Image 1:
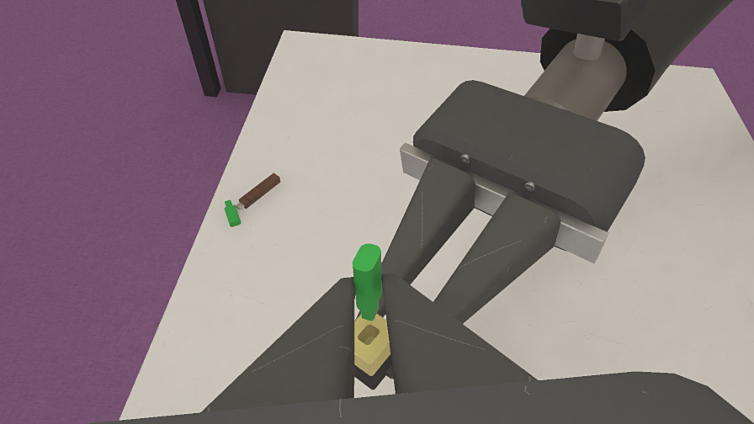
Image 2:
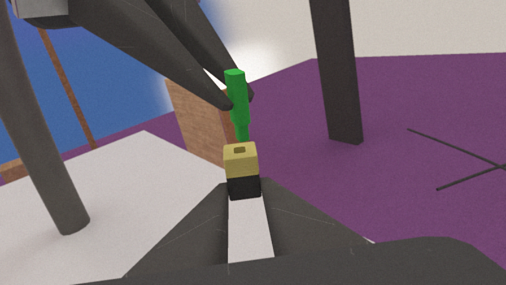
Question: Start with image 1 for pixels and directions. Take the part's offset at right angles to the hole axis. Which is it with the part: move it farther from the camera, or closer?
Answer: Move it closer to the camera, 4.9 mm.
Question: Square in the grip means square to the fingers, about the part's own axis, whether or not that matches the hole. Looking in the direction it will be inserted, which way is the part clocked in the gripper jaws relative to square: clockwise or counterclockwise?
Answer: Clockwise
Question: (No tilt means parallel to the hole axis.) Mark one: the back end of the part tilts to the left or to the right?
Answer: right
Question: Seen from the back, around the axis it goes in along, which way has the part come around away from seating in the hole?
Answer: Counterclockwise
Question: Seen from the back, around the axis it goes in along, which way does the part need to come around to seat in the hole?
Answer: Clockwise
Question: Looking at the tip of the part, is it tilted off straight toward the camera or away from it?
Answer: Toward
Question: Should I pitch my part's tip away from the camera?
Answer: Yes.
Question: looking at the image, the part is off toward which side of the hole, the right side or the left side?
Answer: the right side
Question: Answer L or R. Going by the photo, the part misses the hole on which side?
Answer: R
